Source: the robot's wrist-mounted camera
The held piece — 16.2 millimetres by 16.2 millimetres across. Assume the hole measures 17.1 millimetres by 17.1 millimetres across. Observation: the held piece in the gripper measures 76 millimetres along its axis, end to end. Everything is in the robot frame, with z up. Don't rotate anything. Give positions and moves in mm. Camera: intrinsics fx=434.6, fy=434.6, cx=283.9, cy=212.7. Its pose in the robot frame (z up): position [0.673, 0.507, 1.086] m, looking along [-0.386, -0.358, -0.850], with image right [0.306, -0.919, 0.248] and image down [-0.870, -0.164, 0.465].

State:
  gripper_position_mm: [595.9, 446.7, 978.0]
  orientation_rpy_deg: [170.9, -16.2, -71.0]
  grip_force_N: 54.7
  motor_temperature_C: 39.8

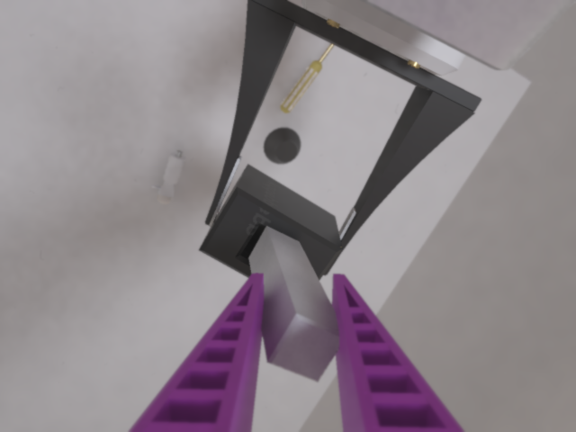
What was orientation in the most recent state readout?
[170.9, -16.2, -71.0]

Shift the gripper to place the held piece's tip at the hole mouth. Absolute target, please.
[591.6, 448.1, 973.5]
